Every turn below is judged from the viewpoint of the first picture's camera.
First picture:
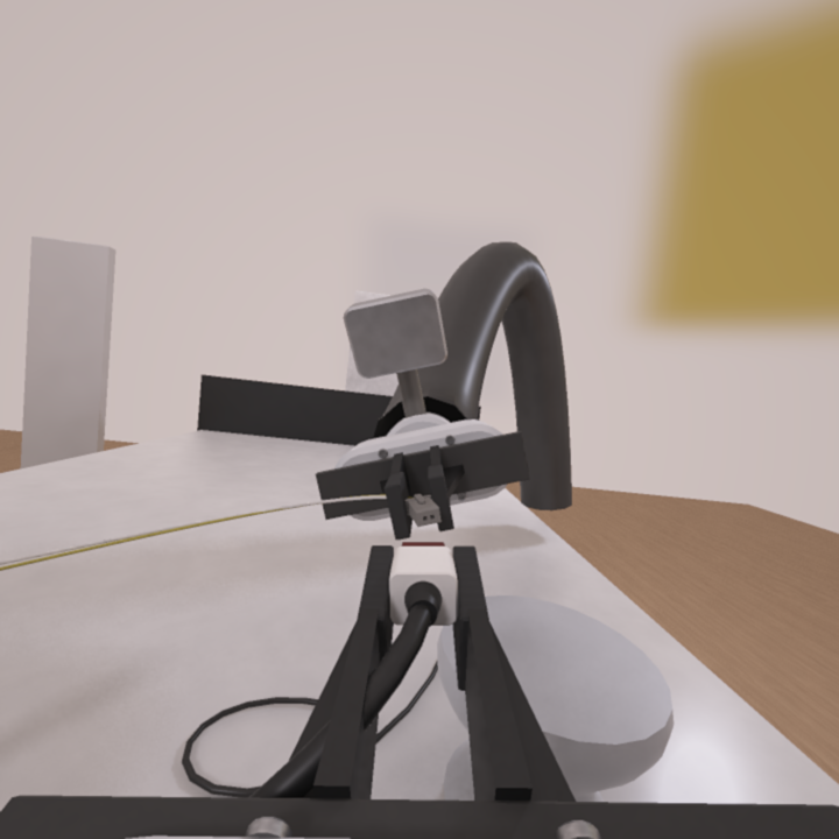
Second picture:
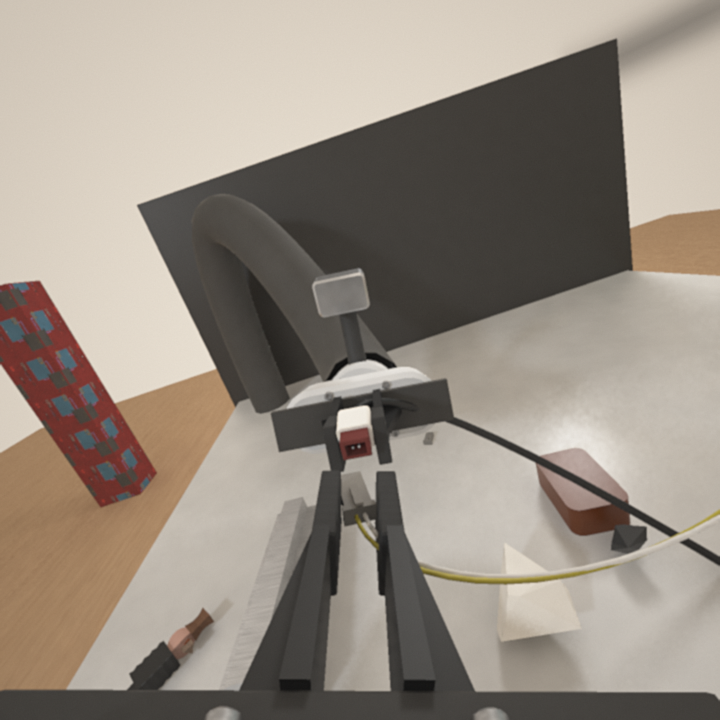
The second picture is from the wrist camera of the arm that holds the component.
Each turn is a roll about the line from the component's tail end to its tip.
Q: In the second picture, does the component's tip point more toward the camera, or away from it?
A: away
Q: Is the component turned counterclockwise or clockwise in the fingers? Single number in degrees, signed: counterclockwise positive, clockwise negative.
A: -4
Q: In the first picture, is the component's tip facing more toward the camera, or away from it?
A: toward
